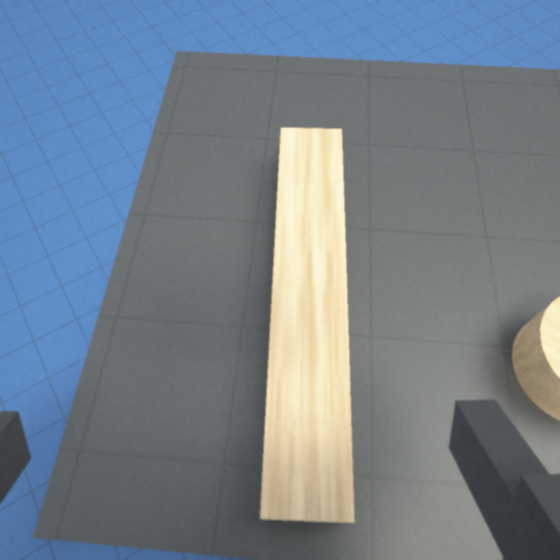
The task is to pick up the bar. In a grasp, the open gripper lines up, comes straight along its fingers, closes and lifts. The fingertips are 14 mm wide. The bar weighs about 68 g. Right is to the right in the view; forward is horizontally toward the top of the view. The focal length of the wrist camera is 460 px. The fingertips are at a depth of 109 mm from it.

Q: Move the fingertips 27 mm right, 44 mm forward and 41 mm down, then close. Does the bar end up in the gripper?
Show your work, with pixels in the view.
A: Open fingertips: (189, 326) and (467, 320)
Their height above the table: 32 mm
Way in: clear.
Between the pads: nothing. They close 5 mm to the side of it.
Answer: No.
